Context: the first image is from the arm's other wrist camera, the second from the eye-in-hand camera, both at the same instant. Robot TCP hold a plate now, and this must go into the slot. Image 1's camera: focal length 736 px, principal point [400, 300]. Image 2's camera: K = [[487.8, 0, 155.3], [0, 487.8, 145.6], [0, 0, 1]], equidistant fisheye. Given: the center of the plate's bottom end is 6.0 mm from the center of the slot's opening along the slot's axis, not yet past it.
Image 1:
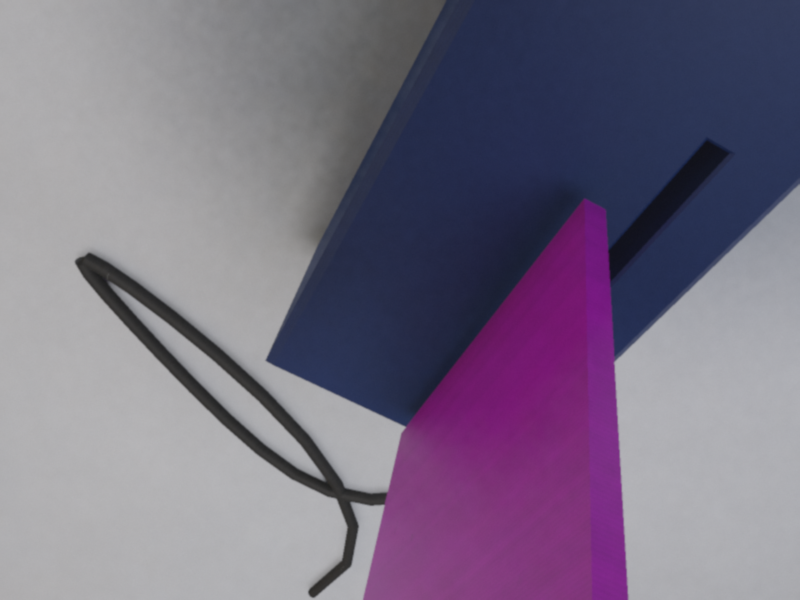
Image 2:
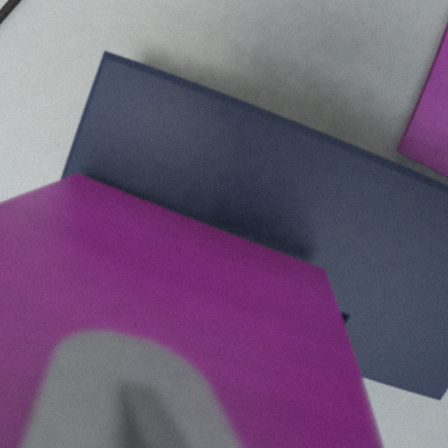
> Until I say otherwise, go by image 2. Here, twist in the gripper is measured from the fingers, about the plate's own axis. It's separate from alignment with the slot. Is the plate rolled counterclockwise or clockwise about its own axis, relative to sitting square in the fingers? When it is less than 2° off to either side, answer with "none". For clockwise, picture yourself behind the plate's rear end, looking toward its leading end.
none
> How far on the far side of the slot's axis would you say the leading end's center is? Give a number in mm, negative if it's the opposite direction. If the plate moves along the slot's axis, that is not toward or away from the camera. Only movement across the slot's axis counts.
-12
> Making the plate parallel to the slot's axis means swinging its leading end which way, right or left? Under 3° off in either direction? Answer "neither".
neither
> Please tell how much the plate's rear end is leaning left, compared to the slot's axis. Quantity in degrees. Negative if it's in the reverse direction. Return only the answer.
1
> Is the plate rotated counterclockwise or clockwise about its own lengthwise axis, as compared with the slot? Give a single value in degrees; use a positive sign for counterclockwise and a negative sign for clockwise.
1
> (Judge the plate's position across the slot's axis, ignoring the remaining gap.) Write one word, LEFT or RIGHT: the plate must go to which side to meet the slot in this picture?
RIGHT
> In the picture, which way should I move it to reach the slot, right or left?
right
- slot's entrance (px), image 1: [585, 294]
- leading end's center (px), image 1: [487, 338]
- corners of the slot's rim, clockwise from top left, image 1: [707, 141], [730, 154], [498, 404], [480, 396]
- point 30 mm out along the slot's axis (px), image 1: [590, 433]
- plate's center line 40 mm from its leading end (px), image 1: [458, 551]
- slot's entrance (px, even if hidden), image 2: [232, 280]
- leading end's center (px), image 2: [197, 228]
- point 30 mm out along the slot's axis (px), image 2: [223, 336]
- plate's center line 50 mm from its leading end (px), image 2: [146, 322]
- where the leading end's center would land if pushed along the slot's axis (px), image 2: [200, 222]
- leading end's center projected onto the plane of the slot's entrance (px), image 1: [490, 315]
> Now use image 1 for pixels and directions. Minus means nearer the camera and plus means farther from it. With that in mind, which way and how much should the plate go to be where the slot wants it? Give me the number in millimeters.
-5 mm
